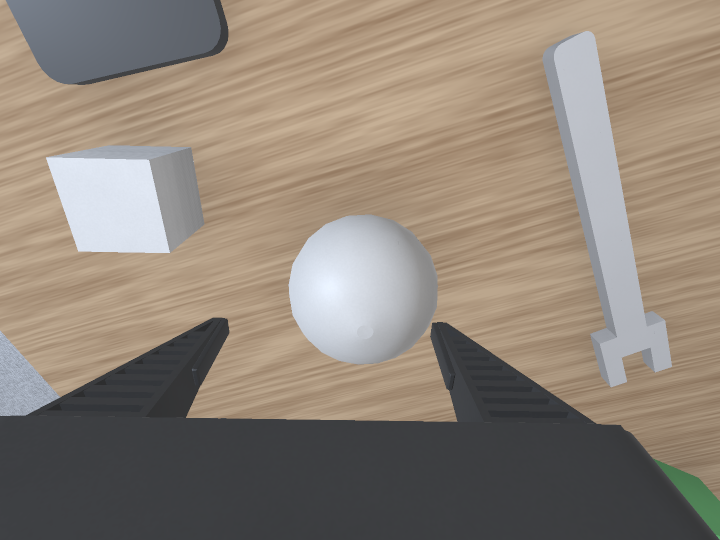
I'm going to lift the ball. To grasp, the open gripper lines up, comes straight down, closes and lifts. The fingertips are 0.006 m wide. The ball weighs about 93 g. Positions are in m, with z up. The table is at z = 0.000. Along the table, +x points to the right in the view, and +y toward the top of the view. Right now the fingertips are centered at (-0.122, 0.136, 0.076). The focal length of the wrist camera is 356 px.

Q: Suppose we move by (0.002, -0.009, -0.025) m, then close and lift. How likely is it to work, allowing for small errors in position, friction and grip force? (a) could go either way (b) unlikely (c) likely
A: b

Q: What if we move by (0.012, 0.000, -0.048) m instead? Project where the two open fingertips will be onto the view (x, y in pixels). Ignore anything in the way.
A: (288, 264) and (436, 268)

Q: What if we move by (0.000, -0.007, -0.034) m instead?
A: (257, 292) and (414, 296)

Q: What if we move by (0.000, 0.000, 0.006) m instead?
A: (223, 335) and (434, 339)

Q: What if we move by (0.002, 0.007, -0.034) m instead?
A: (258, 262) and (422, 266)
